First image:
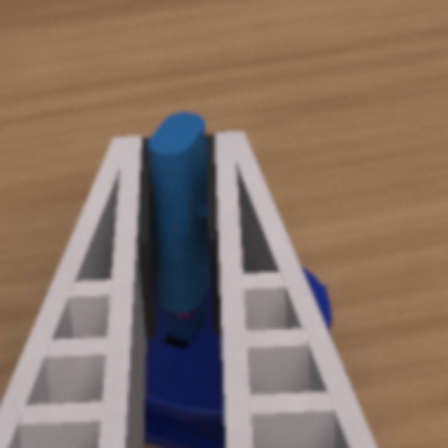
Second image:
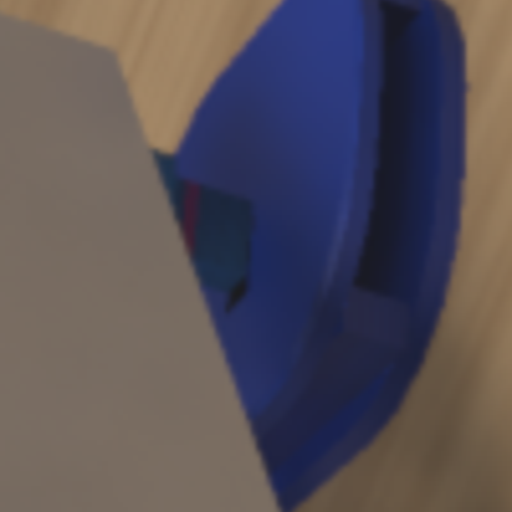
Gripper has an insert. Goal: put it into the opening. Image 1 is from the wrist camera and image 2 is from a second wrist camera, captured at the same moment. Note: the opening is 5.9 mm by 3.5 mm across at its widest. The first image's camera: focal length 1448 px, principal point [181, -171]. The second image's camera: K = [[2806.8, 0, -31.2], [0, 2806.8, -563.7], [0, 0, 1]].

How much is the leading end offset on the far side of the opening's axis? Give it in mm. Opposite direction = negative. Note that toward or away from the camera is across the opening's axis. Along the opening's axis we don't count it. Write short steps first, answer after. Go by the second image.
The second image: leading end at [241, 247], opening at [239, 264]
The first image: leading end at [188, 326], opening at [183, 331]
Let g be the gap along the axis, d the offset away from the second image's camera, and s the offset downward in the second image
s ≈ -1.0 mm
In the second image it looks 0.2 mm out along the axis: 0.95 g + 0.31 d = 0.2
In the first image it looks 0.7 mm across the axis (right is positive): -0.53 d - 0.85 s = 0.7
Solving: g = 0.1 mm, d = 0.3 mm
=> 0.3
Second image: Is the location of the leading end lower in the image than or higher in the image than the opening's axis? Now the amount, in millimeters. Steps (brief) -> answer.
Leading end at [241, 247], opening at [239, 264]
Gap along the axis ≈ 0.1 mm
Pushed straight in, it lands at [242, 247]
Its miss has a component of 16.6 px up in the image
Scale that way ≈ 15.88 px/mm
Offset = 16.6 / 15.88 = 1.0 mm
=> Higher, 1.0 mm
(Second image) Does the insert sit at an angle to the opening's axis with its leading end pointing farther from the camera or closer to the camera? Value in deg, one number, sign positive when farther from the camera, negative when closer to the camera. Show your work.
Leading end at [241, 247]
10 mm back along its center line: [99, 201]
If it were straight, that would be at [98, 201]
The difference has a component of 0.2 px closer to the camera
At about 4.07 px/mm, that's 0.2 / 4.07 = 0.0 mm
Its tail end leans asin(0.0 / 10) = 0° that way
=> 0
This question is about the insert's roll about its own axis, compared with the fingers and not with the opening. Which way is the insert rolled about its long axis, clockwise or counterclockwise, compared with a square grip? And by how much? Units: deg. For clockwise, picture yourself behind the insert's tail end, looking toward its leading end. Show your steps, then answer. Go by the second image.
Across its leading end, its midline runs from [237, 284] to [244, 210]
Square in the fingers, that would run from [245, 274] to [237, 221]
So it's rolled about 25° clockwise
=> Clockwise, 25°
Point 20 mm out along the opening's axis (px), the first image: [174, 202]
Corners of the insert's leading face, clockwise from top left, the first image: [187, 310], [207, 315], [190, 342], [169, 336]
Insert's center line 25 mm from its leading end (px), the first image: [178, 163]
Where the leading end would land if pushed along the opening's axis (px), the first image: [188, 326]
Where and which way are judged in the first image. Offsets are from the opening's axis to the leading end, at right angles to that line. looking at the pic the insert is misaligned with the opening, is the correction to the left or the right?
to the left
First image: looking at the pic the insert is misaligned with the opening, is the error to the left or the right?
to the right
